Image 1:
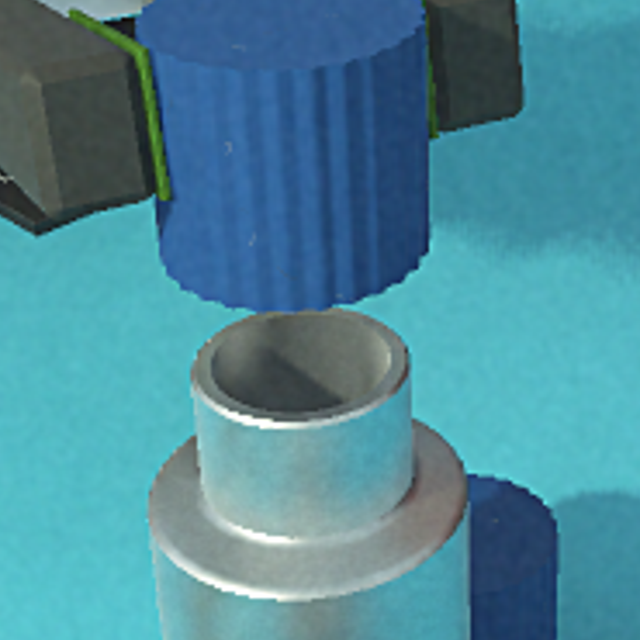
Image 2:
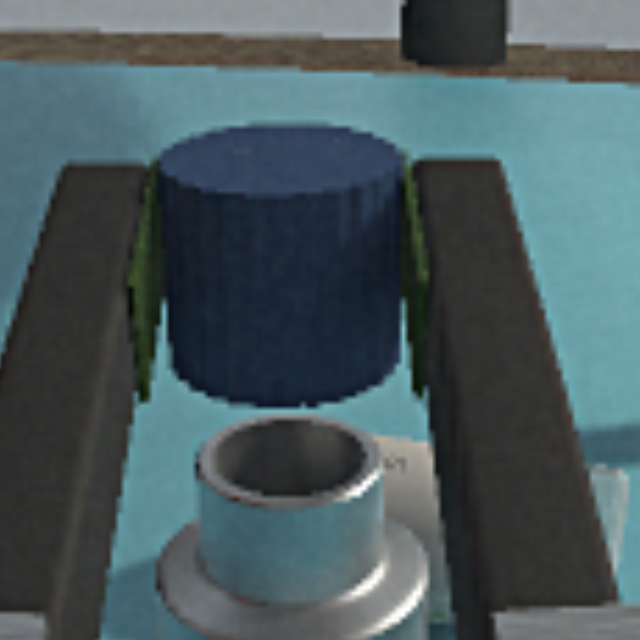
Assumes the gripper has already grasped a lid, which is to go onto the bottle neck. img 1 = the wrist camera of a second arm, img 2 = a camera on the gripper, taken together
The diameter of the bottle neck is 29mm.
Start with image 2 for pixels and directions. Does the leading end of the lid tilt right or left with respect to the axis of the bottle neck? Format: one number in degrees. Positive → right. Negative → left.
0
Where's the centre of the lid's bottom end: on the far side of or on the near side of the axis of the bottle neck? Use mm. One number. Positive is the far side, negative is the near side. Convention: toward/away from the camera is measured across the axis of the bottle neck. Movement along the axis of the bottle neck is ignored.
0.0
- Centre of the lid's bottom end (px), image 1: (295,243)
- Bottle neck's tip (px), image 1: (300,360)
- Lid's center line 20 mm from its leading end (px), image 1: (286,99)
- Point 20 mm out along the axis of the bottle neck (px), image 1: (292,228)
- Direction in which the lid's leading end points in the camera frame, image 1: [0.01, 0.88, 0.47]
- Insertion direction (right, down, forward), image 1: [0.01, 0.88, 0.47]
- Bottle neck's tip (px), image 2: (289,456)
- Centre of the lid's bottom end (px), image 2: (284,354)
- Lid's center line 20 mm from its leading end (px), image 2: (281,229)
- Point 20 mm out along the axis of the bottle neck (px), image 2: (286,340)
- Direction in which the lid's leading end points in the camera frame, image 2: [0.02, 0.95, 0.31]
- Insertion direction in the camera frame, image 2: [0.02, 0.95, 0.31]
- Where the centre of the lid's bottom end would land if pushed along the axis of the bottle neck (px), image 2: (287,456)
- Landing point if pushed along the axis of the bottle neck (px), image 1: (303,360)
